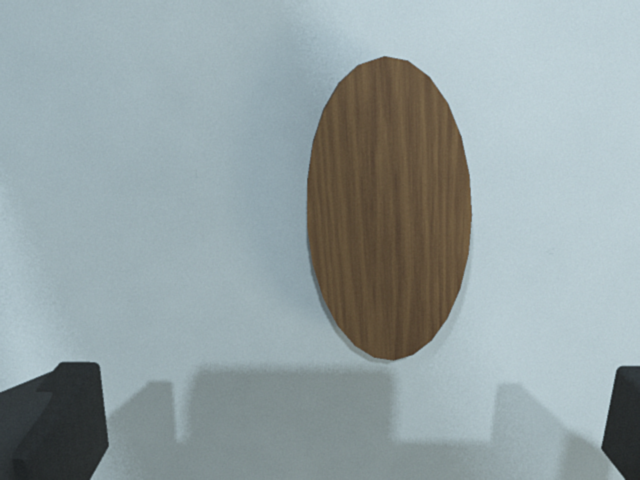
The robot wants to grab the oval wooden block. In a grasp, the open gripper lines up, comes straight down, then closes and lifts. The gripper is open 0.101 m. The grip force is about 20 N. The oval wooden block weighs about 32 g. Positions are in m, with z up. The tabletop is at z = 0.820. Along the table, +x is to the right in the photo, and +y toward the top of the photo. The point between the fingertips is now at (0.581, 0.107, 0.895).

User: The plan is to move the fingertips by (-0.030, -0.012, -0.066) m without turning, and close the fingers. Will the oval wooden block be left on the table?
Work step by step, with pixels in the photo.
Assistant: Open fingertips: (93, 319) and (404, 322)
Their height above the table: 0.009 m
Way in: a finger hits the oval wooden block at (431, 302).
Answer: Yes

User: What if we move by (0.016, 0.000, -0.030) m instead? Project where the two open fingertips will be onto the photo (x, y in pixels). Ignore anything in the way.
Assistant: (213, 335) and (606, 338)

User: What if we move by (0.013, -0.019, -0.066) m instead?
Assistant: (226, 338) and (531, 340)
